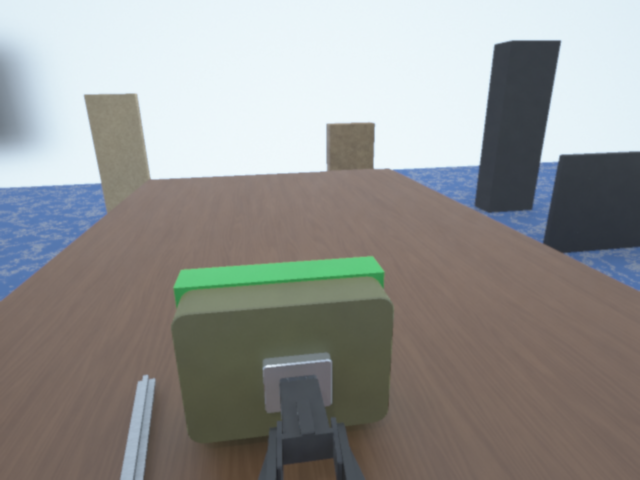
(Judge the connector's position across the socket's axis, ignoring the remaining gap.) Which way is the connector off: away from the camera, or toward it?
toward
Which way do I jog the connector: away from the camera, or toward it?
away
